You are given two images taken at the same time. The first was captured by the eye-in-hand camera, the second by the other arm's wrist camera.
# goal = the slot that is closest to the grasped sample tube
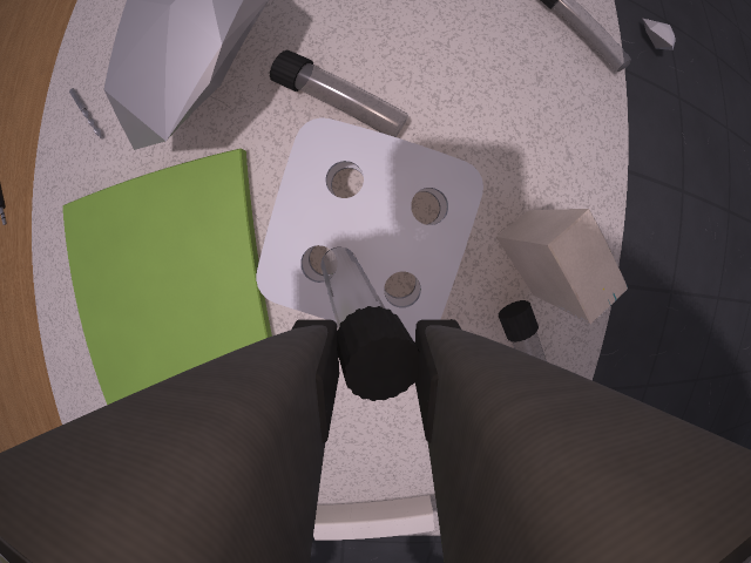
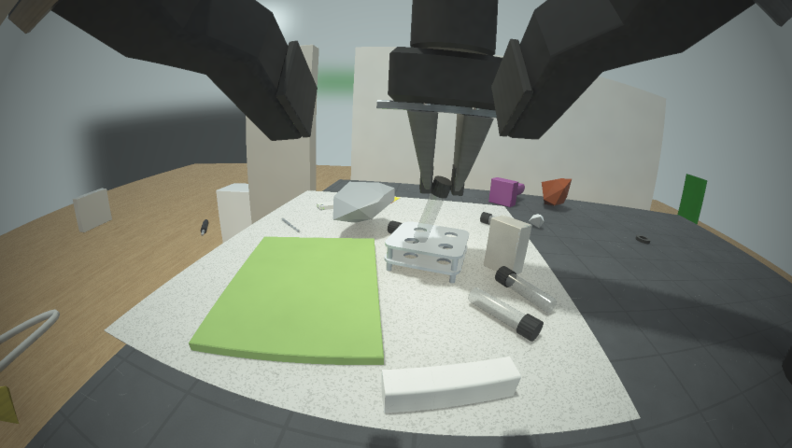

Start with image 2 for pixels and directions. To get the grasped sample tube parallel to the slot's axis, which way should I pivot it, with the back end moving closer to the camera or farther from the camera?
Farther
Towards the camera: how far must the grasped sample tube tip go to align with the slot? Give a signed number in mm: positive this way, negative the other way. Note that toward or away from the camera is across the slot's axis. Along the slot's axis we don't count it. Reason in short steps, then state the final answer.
Tip at [419, 238], slot at [411, 240]
Gap along the axis ≈ 1.9 mm
Pushed straight in, it lands at [419, 240]
Its miss has a component of 0.4 px farther from the camera
Scale that way ≈ 0.44 px/mm
Offset = 0.4 / 0.44 = 0.9 mm
Answer: 0.9
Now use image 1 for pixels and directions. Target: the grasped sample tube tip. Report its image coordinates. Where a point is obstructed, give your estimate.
[338, 263]
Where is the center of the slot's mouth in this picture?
[318, 264]
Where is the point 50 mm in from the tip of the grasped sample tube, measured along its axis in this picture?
[374, 347]
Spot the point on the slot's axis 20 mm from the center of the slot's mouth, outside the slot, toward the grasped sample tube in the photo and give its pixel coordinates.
[307, 272]
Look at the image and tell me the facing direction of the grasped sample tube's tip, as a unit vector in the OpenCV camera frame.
[-0.24, -0.39, 0.89]
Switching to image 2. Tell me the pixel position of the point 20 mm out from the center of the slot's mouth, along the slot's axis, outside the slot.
[413, 218]
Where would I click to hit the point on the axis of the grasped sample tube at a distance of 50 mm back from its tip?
[440, 189]
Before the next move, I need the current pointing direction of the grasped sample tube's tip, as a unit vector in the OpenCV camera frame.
[-0.28, 0.80, 0.53]
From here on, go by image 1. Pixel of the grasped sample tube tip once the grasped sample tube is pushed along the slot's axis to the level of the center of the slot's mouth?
[339, 262]
